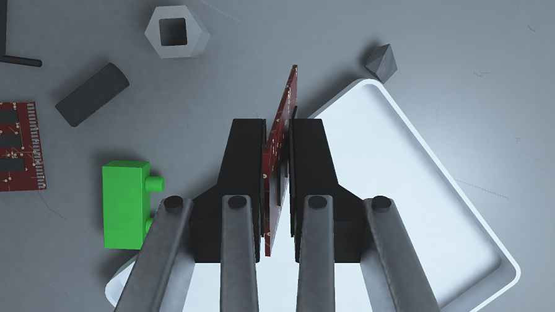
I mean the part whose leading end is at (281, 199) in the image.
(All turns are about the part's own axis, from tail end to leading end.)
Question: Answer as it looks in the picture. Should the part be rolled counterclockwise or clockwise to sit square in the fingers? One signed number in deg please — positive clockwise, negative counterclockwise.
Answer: -10
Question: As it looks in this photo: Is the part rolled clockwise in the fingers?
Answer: yes
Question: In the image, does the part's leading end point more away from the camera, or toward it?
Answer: away
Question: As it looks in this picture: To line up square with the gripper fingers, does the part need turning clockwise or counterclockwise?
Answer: counterclockwise
